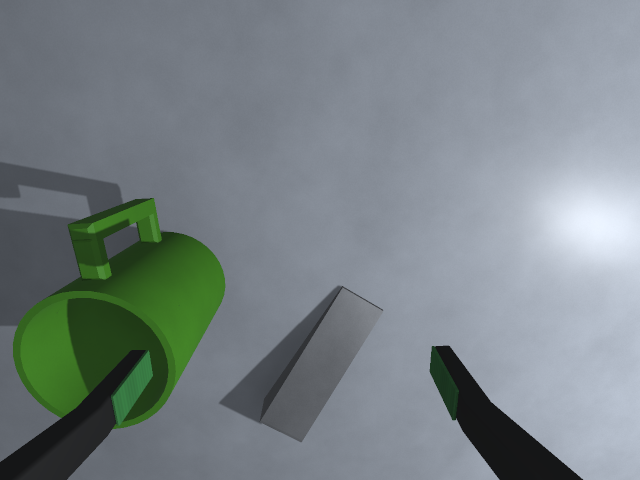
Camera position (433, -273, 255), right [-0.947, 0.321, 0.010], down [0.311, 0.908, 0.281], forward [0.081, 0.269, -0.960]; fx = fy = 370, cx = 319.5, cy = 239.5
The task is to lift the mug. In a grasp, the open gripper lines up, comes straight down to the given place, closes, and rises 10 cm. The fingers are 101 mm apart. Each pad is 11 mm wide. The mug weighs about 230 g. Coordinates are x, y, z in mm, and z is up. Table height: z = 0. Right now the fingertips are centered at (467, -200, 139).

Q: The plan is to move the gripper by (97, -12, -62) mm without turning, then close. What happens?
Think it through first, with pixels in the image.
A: Open fingertips: (27, 326) and (215, 323)
Their height above the table: 76 mm
Way in: clear.
The fingers overlap it by 25 mm from their tips.
Width at the pads: 74 mm
Once gripped, the pads press on it head-on.
Weight: about 230 g
Center of mass: (145, 299), 4 mm horizontally from the middle of where it's gripped
The pads can hold that.
Answer: It's held firmly, and lifts cleanly.

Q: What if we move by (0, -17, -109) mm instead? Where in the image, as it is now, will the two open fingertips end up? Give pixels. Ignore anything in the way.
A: (212, 236) and (372, 234)

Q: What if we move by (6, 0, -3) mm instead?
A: (140, 363) and (413, 359)

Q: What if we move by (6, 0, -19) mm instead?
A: (156, 339) and (402, 336)

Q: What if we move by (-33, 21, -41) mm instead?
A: (270, 327) and (481, 324)

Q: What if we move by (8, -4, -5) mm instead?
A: (134, 351) and (404, 348)

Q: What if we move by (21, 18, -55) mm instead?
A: (174, 338) and (368, 336)

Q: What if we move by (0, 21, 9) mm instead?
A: (166, 426) and (451, 421)

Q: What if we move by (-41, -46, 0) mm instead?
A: (202, 207) and (518, 203)
